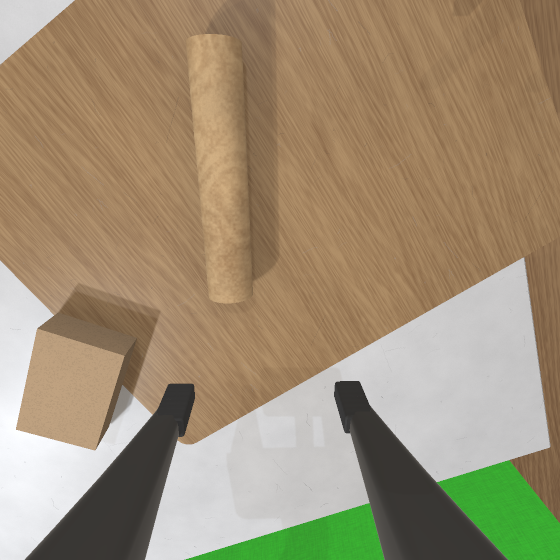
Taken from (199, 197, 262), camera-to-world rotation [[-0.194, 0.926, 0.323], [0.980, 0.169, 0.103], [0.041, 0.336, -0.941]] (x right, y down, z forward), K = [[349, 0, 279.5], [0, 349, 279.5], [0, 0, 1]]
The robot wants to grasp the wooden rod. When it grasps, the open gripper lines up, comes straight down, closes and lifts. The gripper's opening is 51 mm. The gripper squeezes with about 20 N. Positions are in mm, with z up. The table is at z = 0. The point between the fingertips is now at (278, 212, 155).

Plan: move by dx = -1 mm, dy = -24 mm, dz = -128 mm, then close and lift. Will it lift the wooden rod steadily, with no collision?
No.
